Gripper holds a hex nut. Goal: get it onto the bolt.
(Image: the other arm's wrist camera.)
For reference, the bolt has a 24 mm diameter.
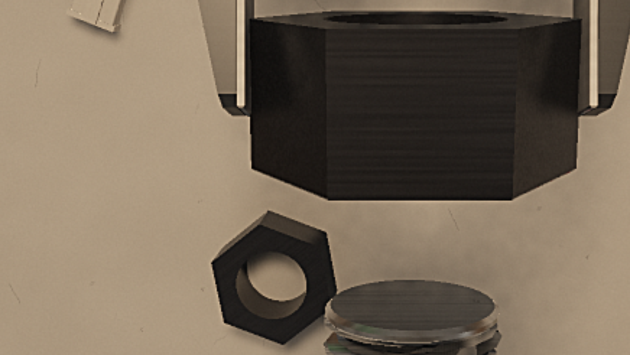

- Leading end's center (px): [413, 170]
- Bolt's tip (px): [412, 303]
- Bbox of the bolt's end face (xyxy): [330, 280, 494, 330]
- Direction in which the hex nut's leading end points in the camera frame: [0.00, 0.97, 0.26]
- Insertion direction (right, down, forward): [0.00, 0.97, 0.26]
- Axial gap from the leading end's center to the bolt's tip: 16 mm
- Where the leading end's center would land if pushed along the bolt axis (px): [412, 283]

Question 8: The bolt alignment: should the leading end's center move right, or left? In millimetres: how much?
0 mm

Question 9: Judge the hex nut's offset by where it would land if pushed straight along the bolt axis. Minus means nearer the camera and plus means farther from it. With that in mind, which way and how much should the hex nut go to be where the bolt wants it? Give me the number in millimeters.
-9 mm

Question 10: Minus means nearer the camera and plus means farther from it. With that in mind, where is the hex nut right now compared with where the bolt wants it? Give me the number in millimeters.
+9 mm

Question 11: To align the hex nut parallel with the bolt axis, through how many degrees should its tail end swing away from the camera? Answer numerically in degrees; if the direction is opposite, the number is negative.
0
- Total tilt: 0°
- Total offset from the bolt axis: 9 mm
